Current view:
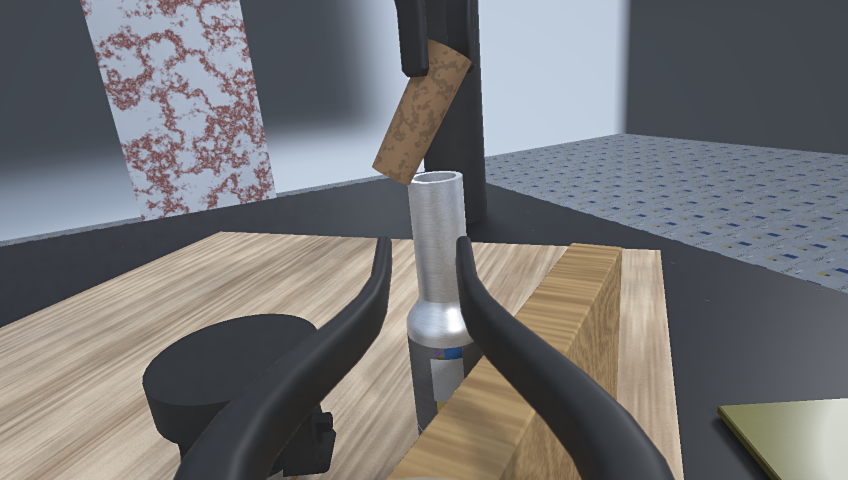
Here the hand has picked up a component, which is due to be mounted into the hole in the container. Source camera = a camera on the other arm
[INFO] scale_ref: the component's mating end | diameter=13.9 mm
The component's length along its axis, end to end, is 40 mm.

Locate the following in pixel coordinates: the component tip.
x=391, y=175
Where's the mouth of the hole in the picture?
x=434, y=176
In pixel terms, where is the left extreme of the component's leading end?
x=371, y=166
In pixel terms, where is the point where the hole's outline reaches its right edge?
x=456, y=174
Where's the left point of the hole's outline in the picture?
x=412, y=179
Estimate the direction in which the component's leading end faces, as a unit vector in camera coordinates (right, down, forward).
[-0.44, 0.87, 0.22]
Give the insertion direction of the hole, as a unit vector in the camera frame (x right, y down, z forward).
[0.09, 0.94, 0.32]
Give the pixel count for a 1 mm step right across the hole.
3.0
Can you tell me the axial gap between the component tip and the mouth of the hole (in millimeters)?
3.5
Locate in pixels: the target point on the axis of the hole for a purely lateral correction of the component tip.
x=433, y=166
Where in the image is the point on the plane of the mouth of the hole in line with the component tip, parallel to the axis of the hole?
x=392, y=186
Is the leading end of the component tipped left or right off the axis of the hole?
left
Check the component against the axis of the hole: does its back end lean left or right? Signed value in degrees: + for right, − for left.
31
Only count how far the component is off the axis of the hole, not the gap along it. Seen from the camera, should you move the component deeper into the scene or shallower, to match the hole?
Deeper
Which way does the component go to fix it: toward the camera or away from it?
Away from the camera, 8.4 mm.
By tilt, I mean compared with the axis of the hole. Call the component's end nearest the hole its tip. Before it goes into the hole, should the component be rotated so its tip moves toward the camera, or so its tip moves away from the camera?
It should be rotated so its tip moves away from the camera.
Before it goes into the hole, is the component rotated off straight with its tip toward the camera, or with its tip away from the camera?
It's rotated with its tip toward the camera.
